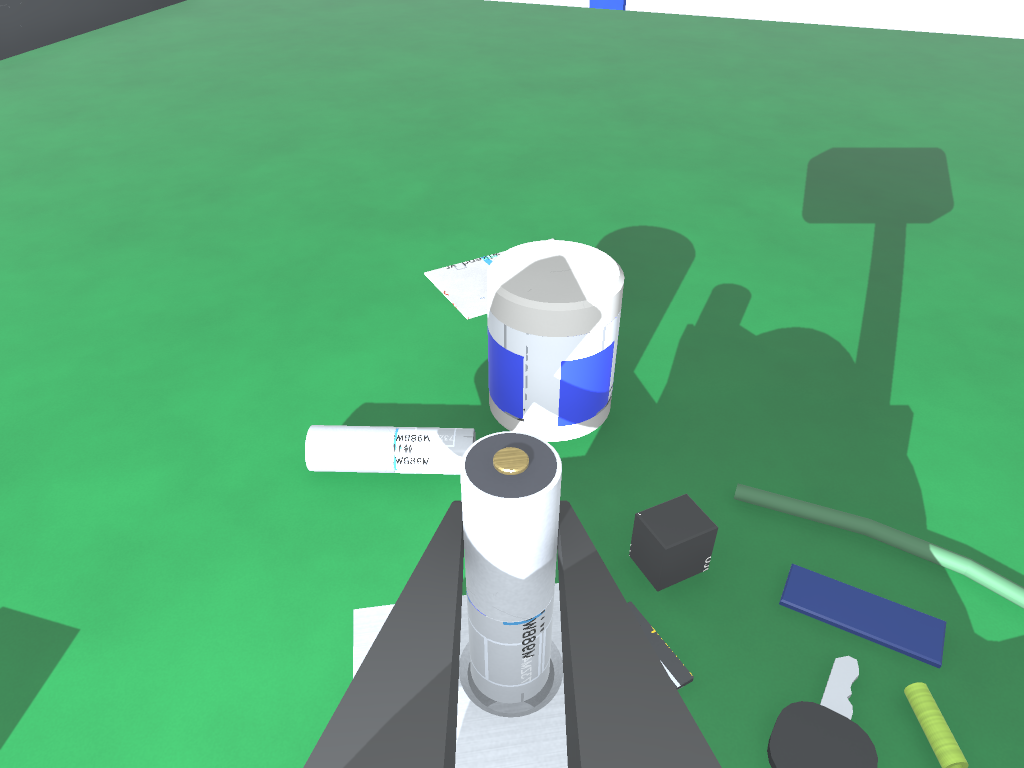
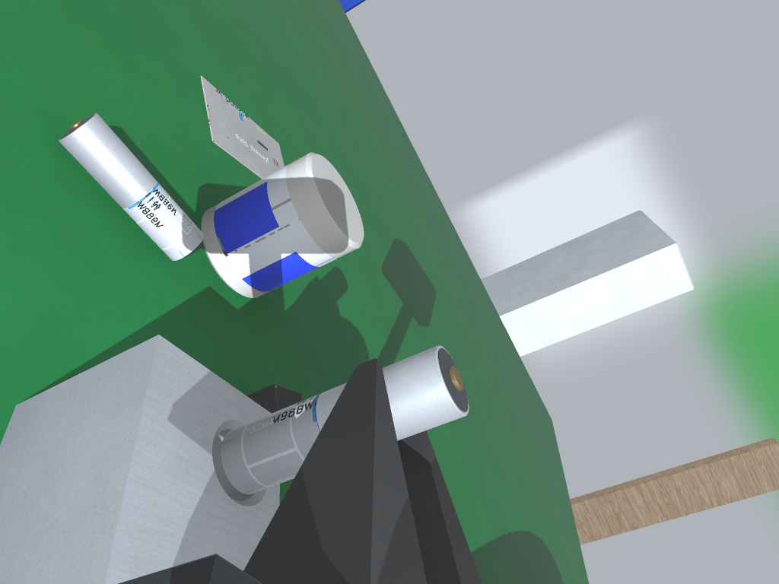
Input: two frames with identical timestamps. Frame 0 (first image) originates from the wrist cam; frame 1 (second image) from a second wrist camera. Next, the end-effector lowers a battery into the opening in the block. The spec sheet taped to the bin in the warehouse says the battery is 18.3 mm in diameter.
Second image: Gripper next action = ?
It's lined up and straight, so slide it straight in.
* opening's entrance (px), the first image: (511, 667)
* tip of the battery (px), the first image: (510, 666)
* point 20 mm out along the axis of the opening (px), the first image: (511, 615)
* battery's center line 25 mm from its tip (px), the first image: (510, 600)
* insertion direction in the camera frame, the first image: [0.00, 0.79, 0.61]
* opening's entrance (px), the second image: (242, 461)
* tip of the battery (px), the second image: (242, 461)
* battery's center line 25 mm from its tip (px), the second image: (317, 432)
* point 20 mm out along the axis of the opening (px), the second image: (301, 438)
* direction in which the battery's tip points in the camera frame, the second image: [-0.87, 0.39, 0.29]
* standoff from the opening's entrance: 0 mm
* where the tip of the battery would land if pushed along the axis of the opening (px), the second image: (241, 461)
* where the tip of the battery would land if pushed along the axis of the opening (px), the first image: (510, 667)
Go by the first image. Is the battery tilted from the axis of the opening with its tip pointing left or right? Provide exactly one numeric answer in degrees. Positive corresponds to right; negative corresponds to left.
0
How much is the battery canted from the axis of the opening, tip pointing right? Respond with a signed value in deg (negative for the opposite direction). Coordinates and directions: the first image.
0
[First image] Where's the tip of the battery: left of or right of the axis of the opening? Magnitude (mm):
0 mm
